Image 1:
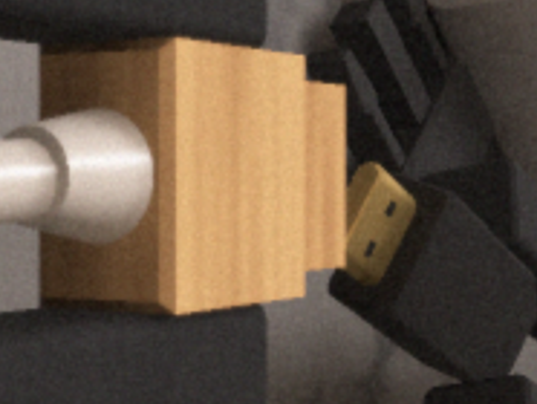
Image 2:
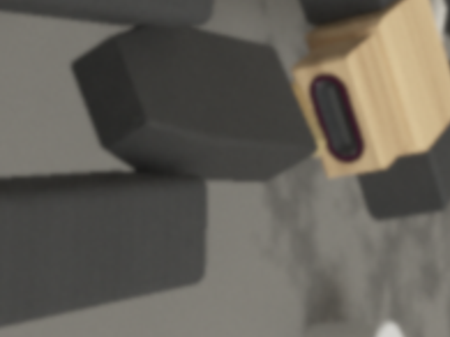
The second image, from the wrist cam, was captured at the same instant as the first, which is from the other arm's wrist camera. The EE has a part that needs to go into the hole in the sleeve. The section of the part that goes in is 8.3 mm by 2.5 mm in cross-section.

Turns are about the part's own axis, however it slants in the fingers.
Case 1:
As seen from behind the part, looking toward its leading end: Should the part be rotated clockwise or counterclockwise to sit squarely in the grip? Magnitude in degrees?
30° clockwise
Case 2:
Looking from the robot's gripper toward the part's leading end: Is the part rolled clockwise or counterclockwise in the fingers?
counterclockwise
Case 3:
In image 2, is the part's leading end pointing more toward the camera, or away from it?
away
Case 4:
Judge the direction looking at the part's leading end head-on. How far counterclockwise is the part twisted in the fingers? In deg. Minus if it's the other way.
-30
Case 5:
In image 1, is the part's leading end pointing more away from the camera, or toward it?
toward
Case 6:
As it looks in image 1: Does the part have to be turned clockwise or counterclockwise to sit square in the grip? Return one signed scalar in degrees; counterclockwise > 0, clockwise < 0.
30
